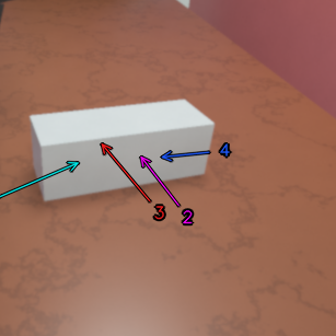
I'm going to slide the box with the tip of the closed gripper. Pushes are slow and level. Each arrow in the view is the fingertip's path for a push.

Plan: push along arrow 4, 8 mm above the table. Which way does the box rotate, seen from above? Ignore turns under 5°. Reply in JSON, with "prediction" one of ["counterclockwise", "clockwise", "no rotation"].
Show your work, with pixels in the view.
The push goes from (209, 152) to (162, 157).
In the view, it goes mostly left.
The center of mass is at (120, 146). Projected to the push's height, it's at (119, 162).
The push's line passes through the center of mass.
Pushing left, through the center of mass, slides it with almost no turn.
Answer: {"prediction": "no rotation"}
